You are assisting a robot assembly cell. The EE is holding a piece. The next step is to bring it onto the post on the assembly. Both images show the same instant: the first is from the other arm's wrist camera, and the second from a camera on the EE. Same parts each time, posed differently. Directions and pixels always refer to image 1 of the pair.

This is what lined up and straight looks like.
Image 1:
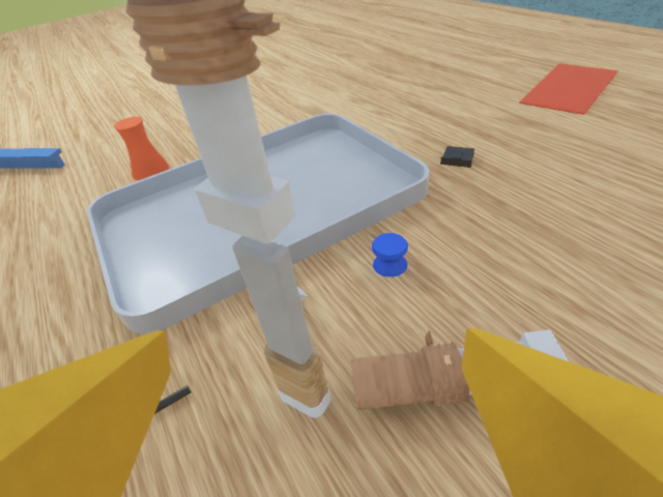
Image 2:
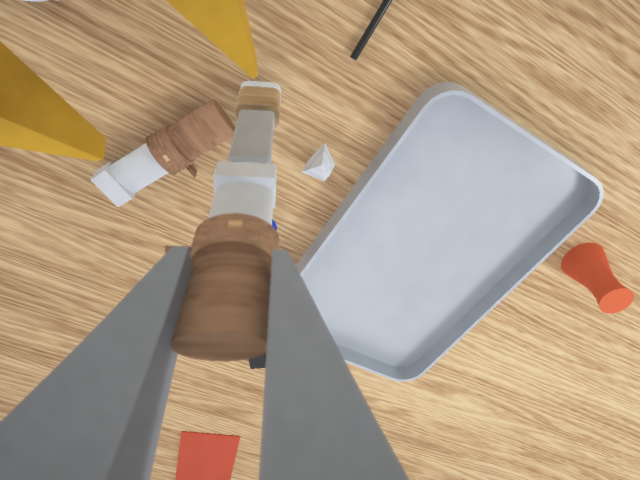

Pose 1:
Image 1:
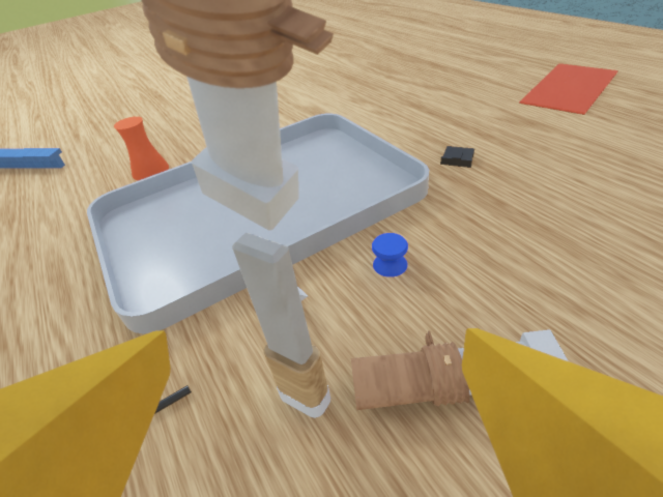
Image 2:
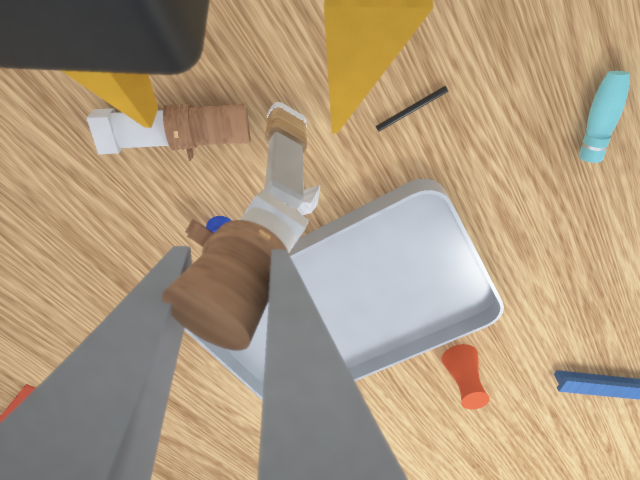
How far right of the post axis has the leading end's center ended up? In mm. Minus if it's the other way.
1.7

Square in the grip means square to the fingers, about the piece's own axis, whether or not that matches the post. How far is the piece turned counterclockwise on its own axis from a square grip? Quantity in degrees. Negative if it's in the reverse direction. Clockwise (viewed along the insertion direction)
-30

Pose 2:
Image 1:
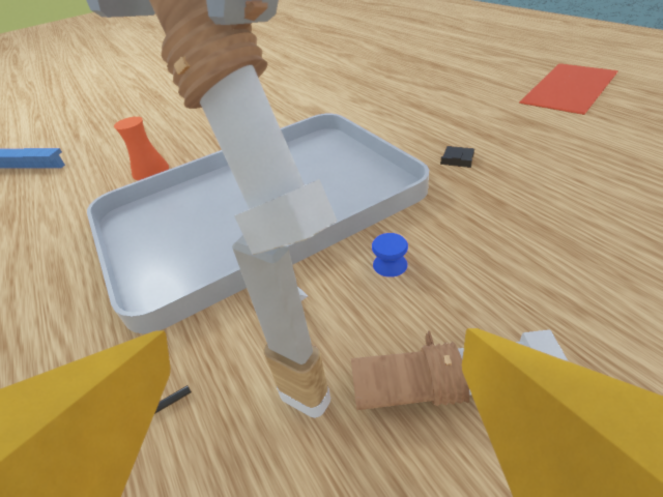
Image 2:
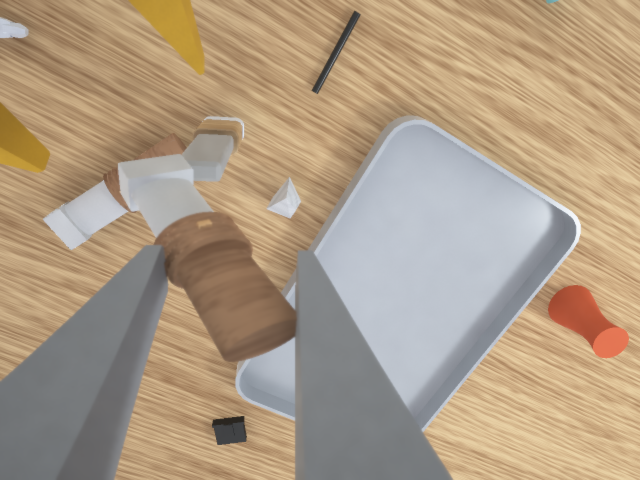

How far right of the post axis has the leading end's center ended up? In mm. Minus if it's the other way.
9.8

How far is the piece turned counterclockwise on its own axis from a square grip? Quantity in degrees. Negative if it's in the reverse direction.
-5

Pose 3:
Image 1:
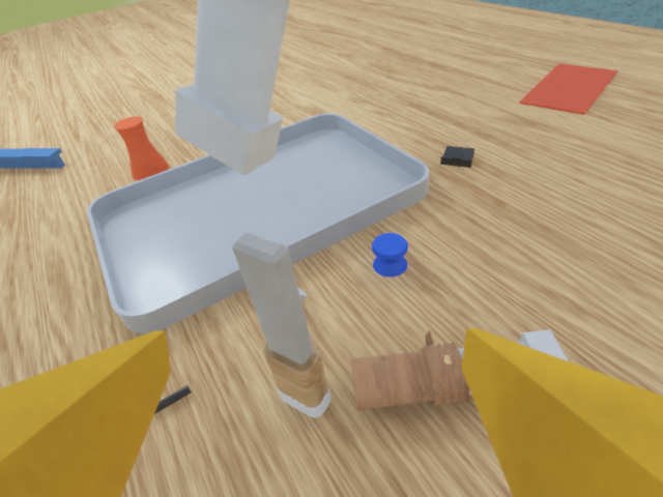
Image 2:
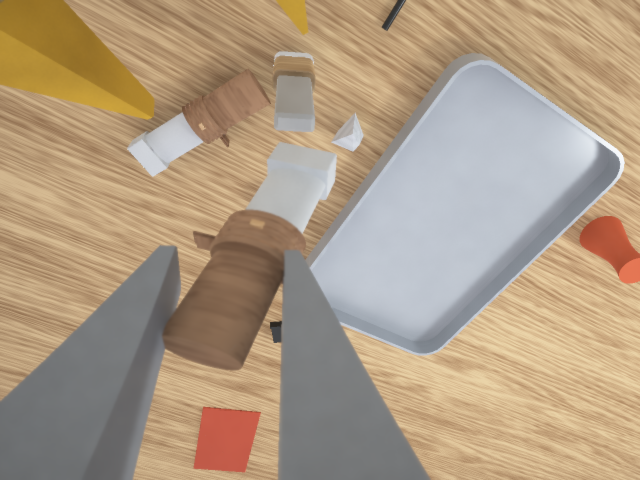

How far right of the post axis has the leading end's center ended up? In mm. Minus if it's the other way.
-0.8

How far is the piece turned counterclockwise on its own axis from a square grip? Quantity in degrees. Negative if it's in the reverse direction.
3
